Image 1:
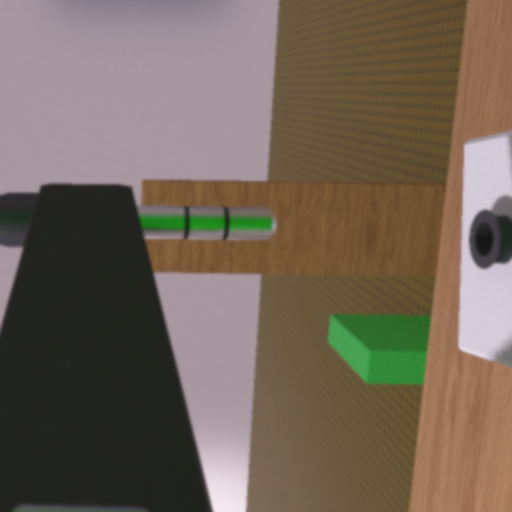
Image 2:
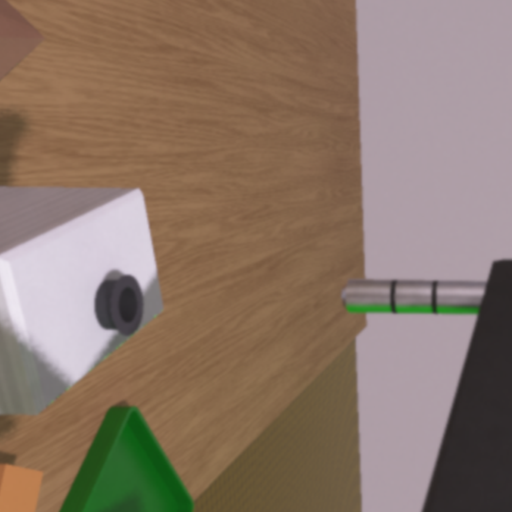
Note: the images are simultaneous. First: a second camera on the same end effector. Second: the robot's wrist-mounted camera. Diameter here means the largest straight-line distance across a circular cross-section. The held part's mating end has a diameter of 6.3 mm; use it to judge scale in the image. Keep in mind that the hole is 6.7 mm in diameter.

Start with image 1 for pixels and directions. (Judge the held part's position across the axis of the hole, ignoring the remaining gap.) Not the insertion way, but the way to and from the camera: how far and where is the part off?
1.6 mm too far from the camera
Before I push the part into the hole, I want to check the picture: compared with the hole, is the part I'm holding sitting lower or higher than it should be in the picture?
higher
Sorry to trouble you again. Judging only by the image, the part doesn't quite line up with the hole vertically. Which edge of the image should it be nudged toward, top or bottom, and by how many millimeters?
Bottom, 2.3 mm
